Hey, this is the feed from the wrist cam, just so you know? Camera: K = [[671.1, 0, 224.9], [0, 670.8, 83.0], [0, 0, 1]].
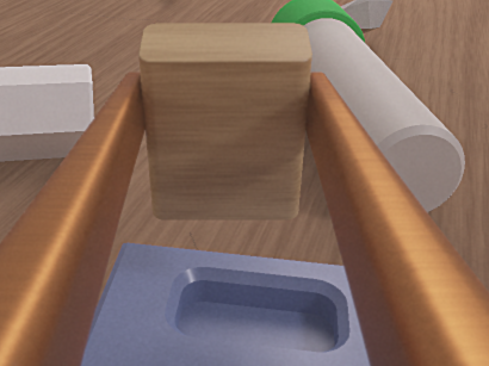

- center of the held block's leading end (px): (225, 197)
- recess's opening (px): (257, 306)
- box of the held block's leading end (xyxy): [151, 176, 299, 220]
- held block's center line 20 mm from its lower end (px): (225, 116)
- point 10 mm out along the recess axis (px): (261, 266)
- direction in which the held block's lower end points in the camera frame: [0.00, 0.82, 0.57]
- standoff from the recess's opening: 23.3 mm
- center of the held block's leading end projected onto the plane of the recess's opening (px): (220, 292)
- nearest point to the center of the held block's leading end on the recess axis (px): (265, 209)
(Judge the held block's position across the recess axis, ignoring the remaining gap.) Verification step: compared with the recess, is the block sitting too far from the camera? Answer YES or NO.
YES
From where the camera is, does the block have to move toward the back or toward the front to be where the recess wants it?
front
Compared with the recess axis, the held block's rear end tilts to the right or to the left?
left
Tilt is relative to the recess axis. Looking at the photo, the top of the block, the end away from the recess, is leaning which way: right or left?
left
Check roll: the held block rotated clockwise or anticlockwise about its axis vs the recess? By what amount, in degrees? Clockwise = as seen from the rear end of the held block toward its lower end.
anticlockwise, 6.6 deg
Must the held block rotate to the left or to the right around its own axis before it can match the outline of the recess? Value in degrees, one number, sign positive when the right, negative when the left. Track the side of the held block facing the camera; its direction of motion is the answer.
-6.6
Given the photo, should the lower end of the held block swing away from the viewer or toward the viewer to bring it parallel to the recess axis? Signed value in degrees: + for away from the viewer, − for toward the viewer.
-12.0
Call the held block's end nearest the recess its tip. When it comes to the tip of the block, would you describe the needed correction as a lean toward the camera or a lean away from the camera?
Toward
